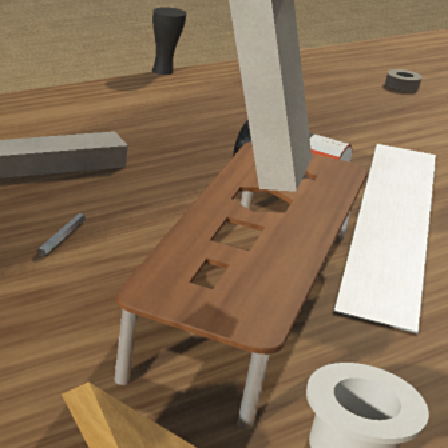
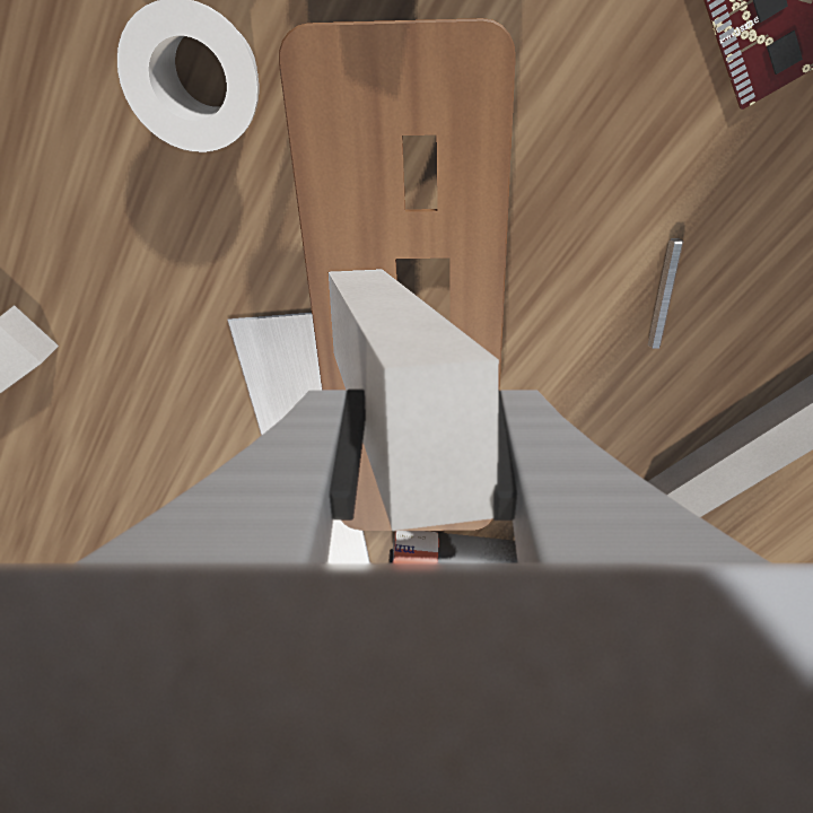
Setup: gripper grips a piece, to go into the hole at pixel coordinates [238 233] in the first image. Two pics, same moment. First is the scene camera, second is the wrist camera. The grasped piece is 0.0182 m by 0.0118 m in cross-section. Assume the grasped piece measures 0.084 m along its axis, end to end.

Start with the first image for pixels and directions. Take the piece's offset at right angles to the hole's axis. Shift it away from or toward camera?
Away
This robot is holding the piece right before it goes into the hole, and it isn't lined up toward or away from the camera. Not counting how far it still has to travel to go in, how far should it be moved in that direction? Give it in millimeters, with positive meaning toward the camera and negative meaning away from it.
-12.9 mm
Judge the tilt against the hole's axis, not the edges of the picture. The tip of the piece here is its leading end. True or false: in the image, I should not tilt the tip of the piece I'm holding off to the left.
False
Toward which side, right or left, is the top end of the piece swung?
left
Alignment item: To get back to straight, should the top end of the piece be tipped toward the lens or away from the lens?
The top end should be tipped 13° away from the lens.
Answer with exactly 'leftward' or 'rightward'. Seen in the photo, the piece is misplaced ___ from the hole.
rightward
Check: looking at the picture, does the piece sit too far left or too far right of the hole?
Too far right
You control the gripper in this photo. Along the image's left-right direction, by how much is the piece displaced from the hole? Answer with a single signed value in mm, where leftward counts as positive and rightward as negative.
-11.7 mm
